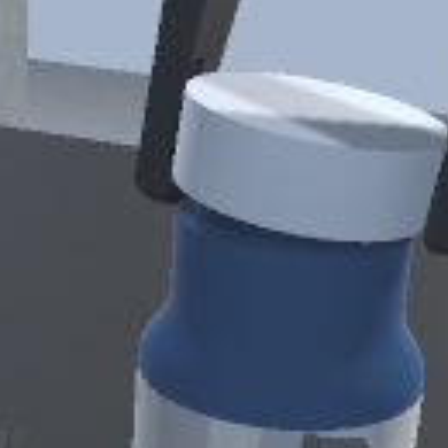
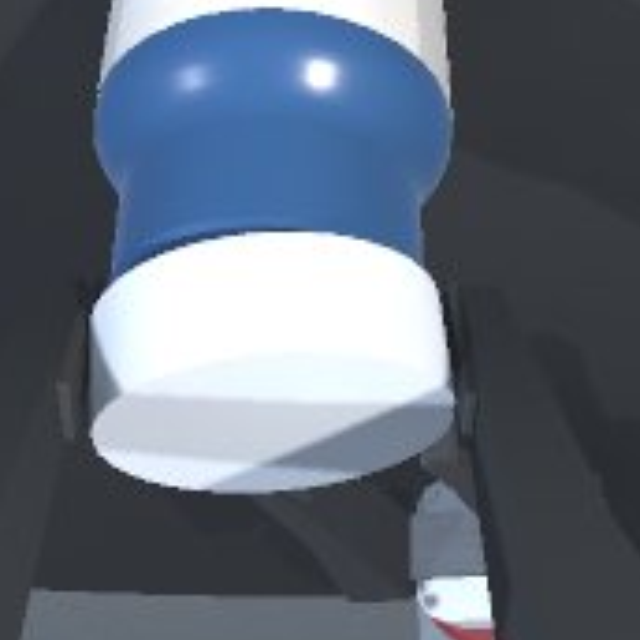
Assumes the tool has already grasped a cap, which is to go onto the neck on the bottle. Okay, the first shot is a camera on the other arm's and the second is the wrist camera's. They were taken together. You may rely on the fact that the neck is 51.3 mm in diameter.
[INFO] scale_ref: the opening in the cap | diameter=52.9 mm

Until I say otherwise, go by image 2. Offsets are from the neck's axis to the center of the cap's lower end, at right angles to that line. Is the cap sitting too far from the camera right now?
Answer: No

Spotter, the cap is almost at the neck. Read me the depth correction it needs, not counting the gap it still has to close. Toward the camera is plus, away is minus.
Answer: -2.3 mm

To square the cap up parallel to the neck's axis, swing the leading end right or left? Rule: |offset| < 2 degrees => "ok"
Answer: Right

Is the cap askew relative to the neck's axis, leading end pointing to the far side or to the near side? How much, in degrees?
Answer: 0.1 degrees to the near side
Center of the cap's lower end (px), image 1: (300, 193)
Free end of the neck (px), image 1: (295, 214)
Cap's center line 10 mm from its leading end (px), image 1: (310, 148)
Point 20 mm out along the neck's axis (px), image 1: (304, 120)
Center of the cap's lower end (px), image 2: (265, 322)
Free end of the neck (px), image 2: (266, 307)
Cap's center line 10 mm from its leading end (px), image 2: (270, 380)
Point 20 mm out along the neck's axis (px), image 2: (262, 422)
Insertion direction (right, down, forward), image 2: [0.01, -0.85, 0.53]
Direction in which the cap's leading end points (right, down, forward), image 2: [-0.09, -0.85, 0.52]
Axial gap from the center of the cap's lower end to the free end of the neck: 4.0 mm
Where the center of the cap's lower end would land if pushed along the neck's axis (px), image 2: (266, 300)
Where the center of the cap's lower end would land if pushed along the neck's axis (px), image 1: (298, 211)

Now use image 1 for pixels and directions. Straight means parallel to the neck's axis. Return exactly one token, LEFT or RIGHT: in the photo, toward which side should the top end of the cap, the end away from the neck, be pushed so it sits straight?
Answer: LEFT

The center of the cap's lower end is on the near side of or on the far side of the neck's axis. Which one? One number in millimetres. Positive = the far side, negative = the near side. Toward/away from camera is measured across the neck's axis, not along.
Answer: 2.1

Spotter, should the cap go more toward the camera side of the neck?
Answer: Yes
